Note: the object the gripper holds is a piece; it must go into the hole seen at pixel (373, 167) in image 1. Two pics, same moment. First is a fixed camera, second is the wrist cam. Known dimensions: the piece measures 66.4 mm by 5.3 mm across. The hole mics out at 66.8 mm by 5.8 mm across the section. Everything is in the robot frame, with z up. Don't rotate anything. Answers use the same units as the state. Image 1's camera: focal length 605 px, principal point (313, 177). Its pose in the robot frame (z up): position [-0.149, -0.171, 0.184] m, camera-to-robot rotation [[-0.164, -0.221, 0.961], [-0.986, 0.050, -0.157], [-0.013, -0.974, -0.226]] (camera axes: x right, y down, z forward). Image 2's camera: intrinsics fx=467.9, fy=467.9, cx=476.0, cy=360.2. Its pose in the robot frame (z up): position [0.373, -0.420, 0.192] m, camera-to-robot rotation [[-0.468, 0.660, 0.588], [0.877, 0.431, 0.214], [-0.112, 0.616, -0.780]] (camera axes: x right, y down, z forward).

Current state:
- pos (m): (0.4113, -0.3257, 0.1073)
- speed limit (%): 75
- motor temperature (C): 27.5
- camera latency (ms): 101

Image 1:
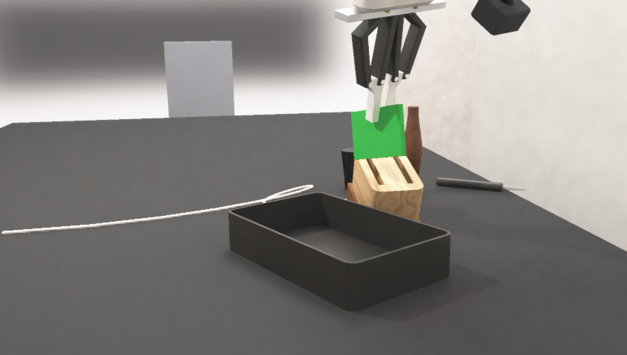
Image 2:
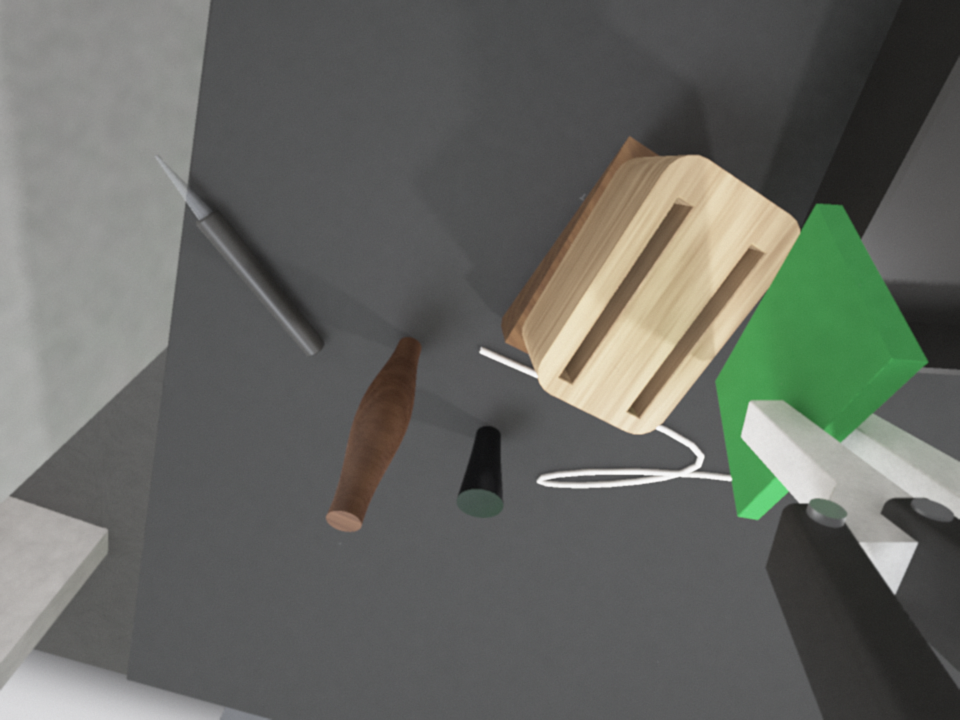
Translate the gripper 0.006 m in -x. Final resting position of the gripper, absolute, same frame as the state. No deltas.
(0.4053, -0.3257, 0.1073)
